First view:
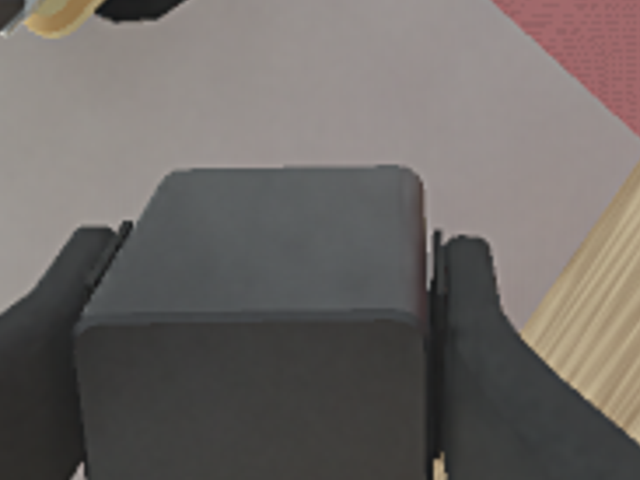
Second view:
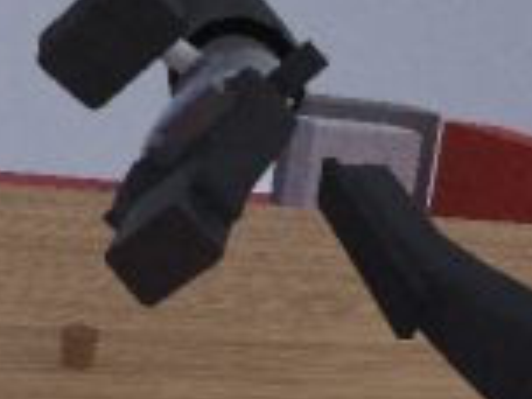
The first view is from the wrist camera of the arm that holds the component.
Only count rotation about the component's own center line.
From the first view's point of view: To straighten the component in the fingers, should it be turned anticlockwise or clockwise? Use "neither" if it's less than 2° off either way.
Clockwise
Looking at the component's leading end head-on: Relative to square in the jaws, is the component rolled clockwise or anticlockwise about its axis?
Clockwise
